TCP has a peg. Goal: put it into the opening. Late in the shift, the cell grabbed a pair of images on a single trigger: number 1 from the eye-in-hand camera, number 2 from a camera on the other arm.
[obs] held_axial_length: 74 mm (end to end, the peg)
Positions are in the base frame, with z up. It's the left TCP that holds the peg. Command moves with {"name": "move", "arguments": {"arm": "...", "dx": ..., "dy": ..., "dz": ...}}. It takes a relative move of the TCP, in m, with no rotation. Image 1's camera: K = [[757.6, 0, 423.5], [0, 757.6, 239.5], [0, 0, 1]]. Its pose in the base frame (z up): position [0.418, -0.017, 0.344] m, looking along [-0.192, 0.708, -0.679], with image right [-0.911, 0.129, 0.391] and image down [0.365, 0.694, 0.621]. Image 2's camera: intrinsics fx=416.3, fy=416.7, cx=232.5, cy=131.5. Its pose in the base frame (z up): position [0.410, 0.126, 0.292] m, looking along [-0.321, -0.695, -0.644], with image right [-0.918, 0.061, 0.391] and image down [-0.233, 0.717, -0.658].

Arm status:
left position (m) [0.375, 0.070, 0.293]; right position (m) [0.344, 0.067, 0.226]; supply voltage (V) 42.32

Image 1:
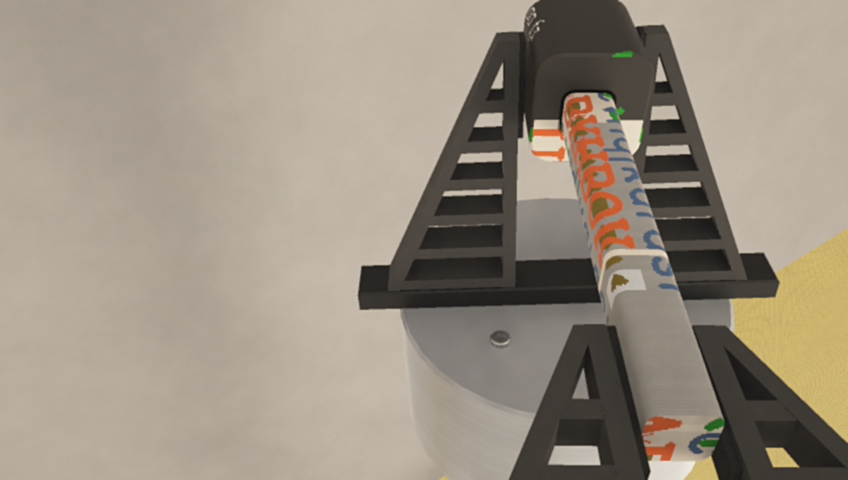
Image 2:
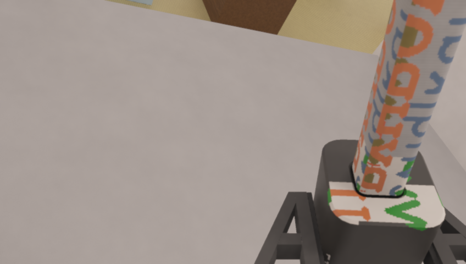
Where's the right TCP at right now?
[0.344, 0.067, 0.226]
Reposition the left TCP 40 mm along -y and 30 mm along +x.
{"name": "move", "arguments": {"arm": "left", "dx": 0.030, "dy": -0.040, "dz": 0.000}}
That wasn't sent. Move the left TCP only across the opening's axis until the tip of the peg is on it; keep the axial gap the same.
{"name": "move", "arguments": {"arm": "left", "dx": 0.000, "dy": 0.000, "dz": 0.000}}
